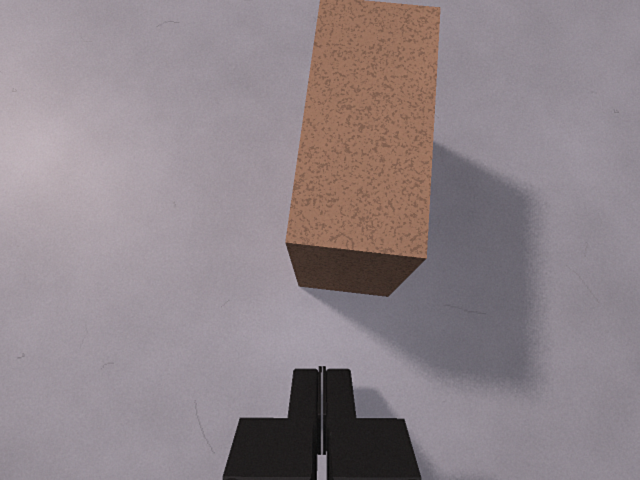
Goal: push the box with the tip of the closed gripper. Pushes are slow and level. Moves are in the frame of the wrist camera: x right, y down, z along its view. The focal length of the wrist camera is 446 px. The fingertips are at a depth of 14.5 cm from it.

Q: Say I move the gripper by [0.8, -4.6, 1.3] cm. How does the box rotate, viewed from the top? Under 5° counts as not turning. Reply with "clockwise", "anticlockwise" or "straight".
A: straight

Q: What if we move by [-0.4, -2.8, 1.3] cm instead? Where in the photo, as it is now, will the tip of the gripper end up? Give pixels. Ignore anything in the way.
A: [310, 293]

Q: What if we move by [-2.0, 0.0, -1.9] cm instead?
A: [252, 404]

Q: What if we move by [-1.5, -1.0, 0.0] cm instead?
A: [274, 353]
